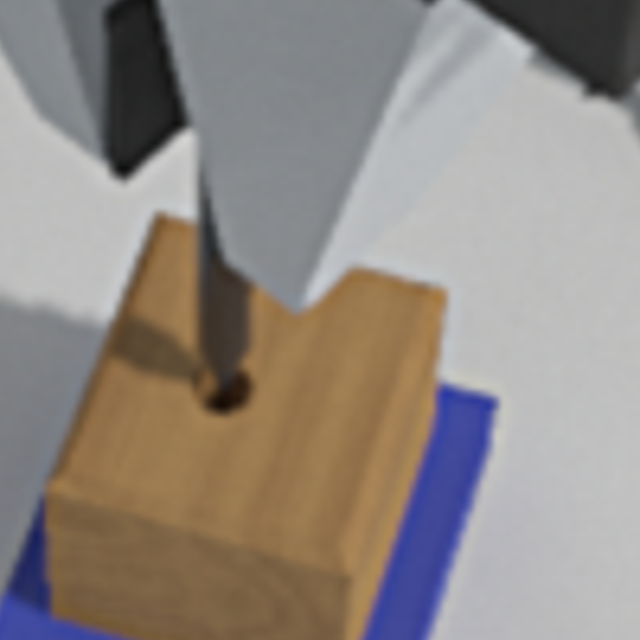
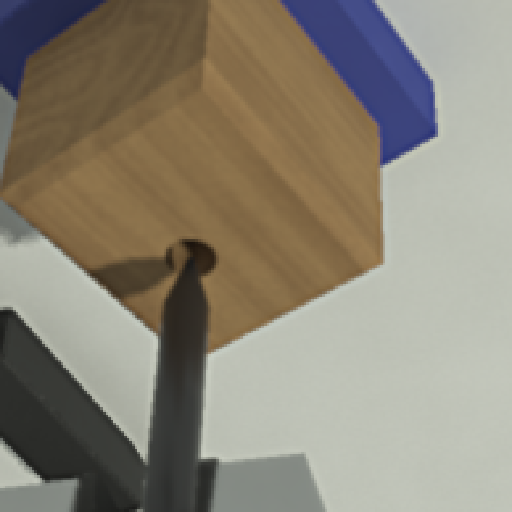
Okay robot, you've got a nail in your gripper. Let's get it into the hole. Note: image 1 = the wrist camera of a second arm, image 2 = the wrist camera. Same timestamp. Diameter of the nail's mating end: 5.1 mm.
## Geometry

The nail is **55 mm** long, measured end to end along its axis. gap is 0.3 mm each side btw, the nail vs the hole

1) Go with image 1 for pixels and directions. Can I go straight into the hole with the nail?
Yes. It's lined up and straight, so slide it straight in.
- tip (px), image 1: [222, 386]
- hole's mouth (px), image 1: [222, 388]
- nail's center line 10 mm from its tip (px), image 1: [223, 325]
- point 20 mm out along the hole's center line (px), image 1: [225, 262]
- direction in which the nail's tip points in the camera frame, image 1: [0.03, 0.54, 0.84]
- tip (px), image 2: [190, 259]
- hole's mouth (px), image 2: [191, 258]
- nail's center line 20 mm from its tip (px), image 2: [178, 396]
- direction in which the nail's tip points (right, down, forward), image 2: [0.00, -0.82, 0.57]
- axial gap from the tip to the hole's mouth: 0.2 mm
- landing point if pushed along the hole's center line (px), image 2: [190, 258]
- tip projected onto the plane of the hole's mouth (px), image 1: [222, 387]

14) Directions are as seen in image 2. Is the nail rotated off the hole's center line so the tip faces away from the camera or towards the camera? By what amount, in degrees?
0°
